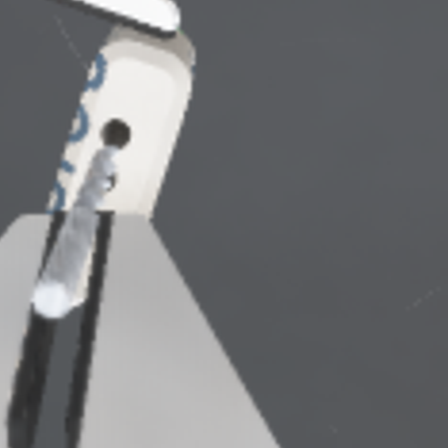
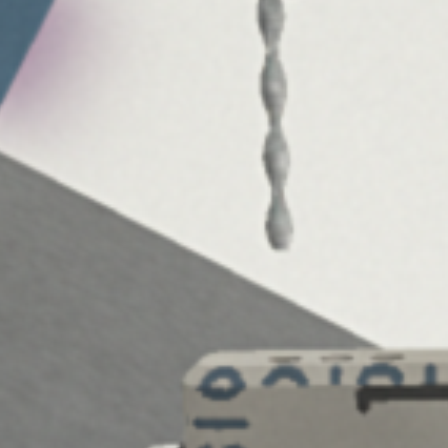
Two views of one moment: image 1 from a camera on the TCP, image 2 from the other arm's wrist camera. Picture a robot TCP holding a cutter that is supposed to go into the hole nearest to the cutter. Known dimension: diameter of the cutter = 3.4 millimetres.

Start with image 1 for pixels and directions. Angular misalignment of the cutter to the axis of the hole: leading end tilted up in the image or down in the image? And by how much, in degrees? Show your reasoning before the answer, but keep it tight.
Leading end at (107, 154)
50 mm back along its center line: (66, 262)
If it were straight, that would be at (66, 262)
The difference has a component of 0.2 px down in the image
At about 10.12 px/mm, that's 0.2 / 10.12 = 0.0 mm
Its back end leans asin(0.0 / 50) = 0° that way
Answer: 0°
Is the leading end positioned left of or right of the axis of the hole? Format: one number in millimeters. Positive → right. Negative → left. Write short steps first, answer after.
Leading end at (107, 154), hole at (115, 134)
Gap along the axis ≈ 13.9 mm
Pushed straight in, it lands at (115, 133)
Its miss has a component of 0.1 px left
Scale that way ≈ 7.21 px/mm
Offset = 0.1 / 7.21 = 0.0 mm
Answer: 0.0
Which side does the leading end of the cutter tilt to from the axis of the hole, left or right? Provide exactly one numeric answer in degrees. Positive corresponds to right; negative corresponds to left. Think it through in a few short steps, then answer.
Leading end at (107, 154)
50 mm back along its center line: (66, 262)
If it were straight, that would be at (66, 262)
The difference has a component of 0.3 px left
At about 10.43 px/mm, that's 0.3 / 10.43 = 0.0 mm
Its back end leans asin(0.0 / 50) = 0° that way
Answer: 0
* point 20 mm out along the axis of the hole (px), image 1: (103, 165)
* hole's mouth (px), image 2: (285, 359)
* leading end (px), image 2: (280, 249)
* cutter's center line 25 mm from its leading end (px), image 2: (271, 43)
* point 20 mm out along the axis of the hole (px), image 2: (278, 200)
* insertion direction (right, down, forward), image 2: [0.02, 0.99, 0.16]
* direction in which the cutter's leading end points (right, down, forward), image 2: [0.02, 0.99, 0.16]
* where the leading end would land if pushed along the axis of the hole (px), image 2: (284, 359)
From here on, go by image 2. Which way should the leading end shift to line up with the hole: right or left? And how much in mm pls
right, 0.1 mm
